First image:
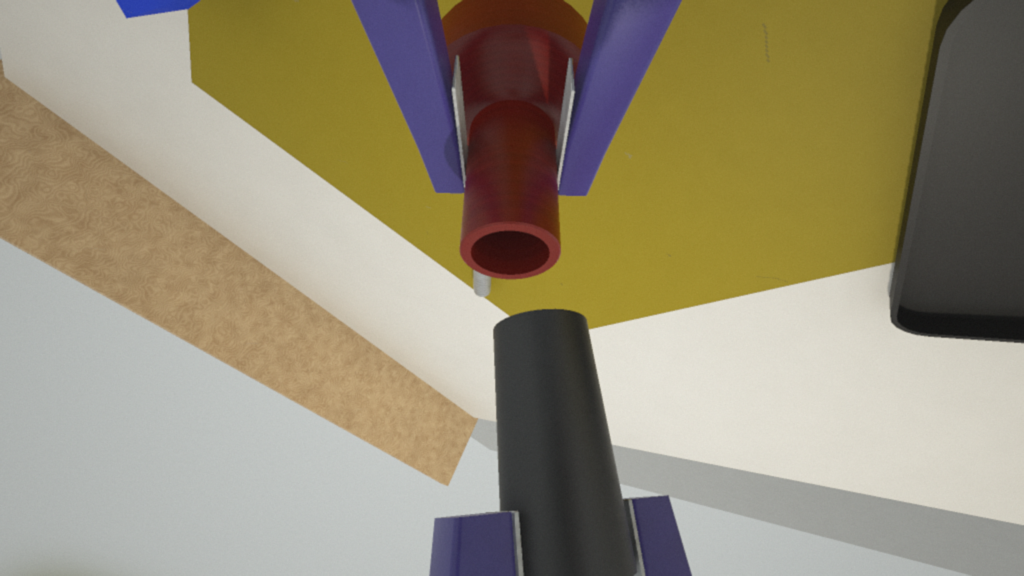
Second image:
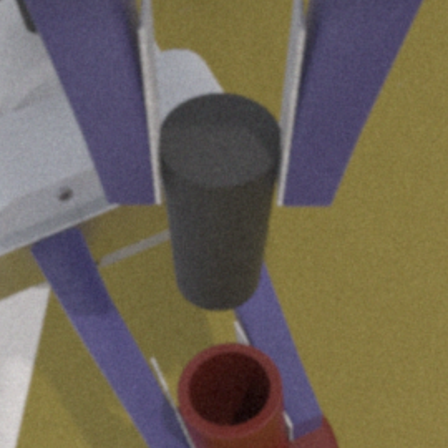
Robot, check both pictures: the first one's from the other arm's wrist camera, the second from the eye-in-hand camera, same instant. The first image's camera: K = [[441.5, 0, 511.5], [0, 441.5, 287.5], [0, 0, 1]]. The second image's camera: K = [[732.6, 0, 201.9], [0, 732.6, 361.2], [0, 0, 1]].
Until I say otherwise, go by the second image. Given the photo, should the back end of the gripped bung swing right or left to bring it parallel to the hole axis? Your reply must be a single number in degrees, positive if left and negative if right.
6

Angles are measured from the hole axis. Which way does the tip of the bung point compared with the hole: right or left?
Left

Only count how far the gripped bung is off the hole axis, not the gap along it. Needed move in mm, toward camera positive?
15 mm

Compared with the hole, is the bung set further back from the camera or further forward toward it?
Further back

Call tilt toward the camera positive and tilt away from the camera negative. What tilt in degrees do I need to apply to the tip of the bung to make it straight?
+2°
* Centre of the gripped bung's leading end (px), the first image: (539, 327)
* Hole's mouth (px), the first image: (510, 254)
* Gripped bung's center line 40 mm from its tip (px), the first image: (567, 564)
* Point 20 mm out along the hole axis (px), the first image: (509, 326)
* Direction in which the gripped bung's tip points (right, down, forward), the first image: [-0.08, -0.90, 0.43]
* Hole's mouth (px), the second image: (229, 388)
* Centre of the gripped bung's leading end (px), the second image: (217, 274)
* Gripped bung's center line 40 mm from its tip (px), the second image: (219, 143)
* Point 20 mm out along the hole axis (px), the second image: (220, 347)
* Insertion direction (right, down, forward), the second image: [0.12, 0.47, 0.88]
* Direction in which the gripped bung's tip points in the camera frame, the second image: [0.01, 0.45, 0.89]
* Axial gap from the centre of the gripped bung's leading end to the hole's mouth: 26 mm
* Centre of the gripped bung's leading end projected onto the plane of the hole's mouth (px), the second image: (228, 334)
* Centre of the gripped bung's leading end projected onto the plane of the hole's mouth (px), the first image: (537, 221)
